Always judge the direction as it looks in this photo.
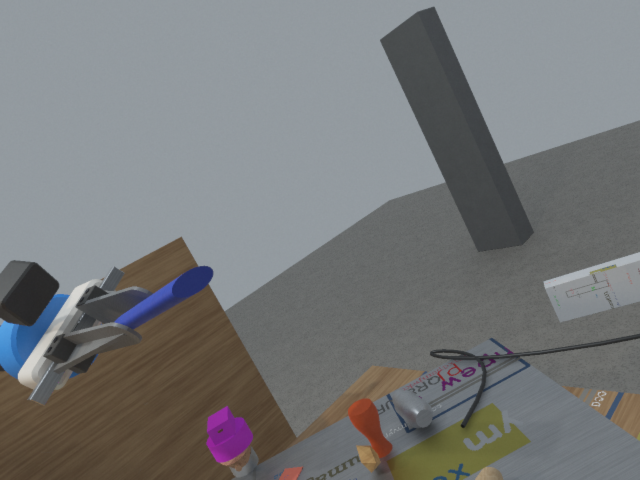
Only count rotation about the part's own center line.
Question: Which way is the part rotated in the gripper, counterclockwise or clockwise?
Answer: clockwise

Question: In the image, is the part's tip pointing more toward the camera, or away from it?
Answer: toward

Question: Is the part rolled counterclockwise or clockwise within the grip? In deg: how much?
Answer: 28.5° clockwise
